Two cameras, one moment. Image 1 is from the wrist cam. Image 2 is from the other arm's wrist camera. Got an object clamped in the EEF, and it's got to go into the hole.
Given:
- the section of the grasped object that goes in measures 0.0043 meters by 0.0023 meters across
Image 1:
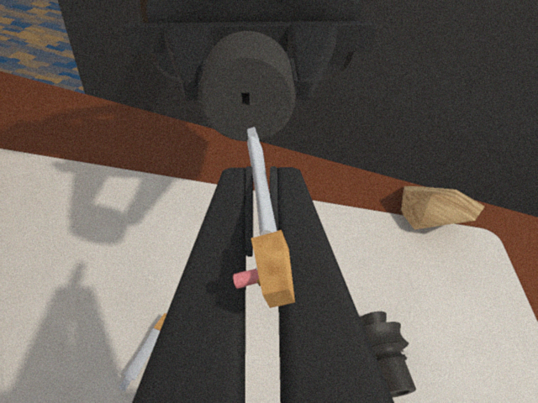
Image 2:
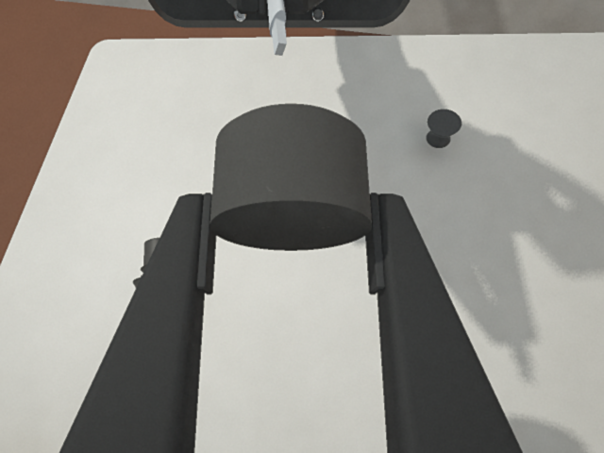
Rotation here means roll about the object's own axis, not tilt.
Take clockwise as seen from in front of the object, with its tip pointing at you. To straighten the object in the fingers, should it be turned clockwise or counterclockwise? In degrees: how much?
16.2° counterclockwise

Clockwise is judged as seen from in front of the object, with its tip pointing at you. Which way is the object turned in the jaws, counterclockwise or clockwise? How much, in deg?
16.2° clockwise

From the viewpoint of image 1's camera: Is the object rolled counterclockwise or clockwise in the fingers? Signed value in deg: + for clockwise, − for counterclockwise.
-16.2
